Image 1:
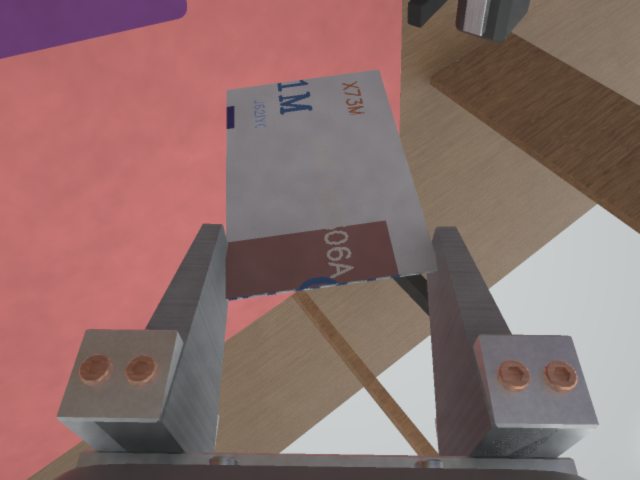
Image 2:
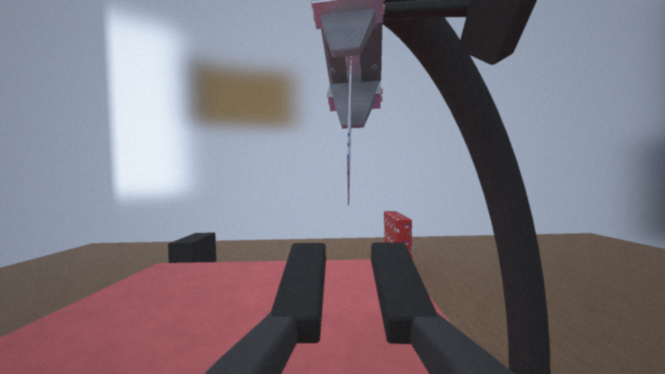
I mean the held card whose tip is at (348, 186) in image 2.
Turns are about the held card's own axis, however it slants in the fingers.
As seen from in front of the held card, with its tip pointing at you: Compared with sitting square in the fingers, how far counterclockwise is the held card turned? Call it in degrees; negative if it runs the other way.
-5
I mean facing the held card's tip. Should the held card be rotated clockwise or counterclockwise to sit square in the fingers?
Counterclockwise
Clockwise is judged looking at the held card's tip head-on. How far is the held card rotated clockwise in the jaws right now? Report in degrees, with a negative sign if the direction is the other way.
5
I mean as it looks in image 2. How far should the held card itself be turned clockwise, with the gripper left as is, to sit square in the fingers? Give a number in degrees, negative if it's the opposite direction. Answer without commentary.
-5
